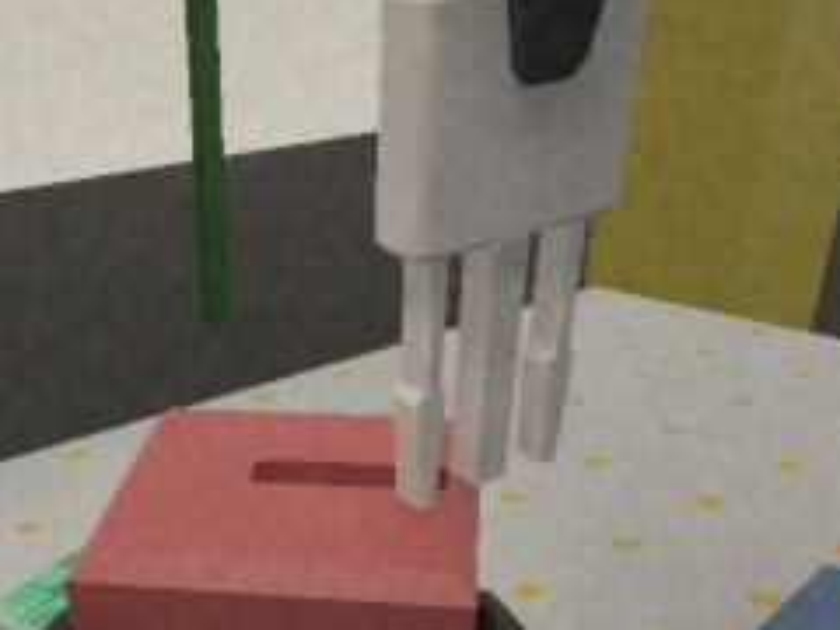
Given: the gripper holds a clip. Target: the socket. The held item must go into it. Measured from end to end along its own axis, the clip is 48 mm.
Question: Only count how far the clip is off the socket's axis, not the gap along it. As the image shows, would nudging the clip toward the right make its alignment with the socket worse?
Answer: Yes

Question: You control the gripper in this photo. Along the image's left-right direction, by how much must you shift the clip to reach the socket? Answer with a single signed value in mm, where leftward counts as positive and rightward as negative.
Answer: +14.1 mm

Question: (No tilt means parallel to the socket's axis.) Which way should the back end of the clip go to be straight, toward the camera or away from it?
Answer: Away from the camera, by 2°.

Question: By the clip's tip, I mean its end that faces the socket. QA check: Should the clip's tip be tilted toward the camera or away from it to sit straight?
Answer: The tip should be tilted 2° toward the camera.

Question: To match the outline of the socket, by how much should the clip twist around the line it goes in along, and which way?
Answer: Clockwise, 40°.

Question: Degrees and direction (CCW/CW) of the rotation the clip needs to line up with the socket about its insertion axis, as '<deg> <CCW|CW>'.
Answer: 40 CW

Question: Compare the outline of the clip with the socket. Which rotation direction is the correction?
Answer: Clockwise

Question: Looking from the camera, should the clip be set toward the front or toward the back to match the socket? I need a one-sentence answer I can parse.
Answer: It should be set toward the back.
